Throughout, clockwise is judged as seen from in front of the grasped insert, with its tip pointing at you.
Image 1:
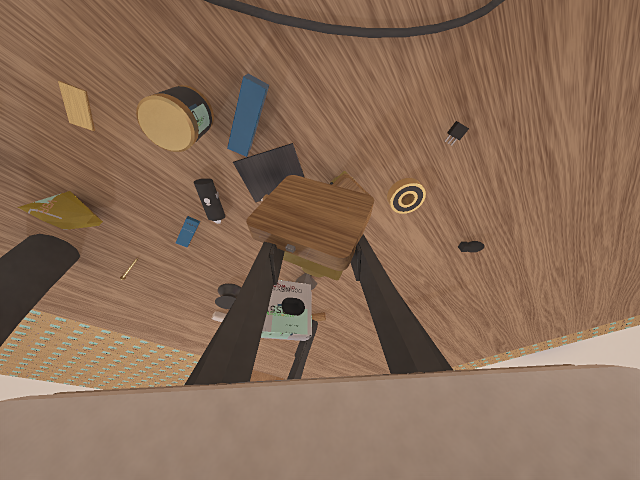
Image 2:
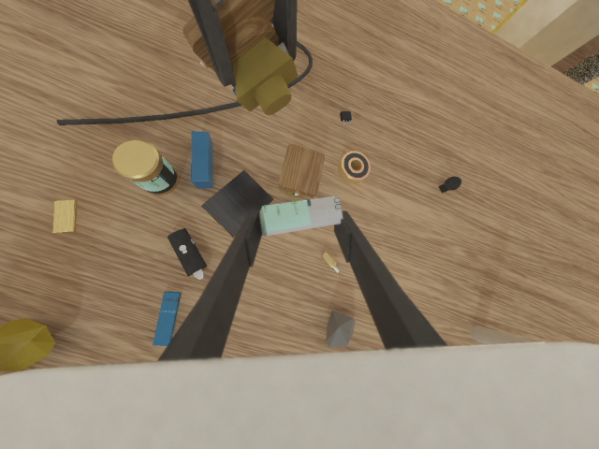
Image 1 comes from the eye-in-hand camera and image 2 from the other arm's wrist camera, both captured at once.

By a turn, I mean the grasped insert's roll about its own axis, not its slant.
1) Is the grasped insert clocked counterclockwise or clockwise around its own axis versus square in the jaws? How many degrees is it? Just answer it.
Counterclockwise, 27 degrees

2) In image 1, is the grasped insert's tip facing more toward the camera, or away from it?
Away

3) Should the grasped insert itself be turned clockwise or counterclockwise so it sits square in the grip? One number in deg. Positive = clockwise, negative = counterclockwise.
27
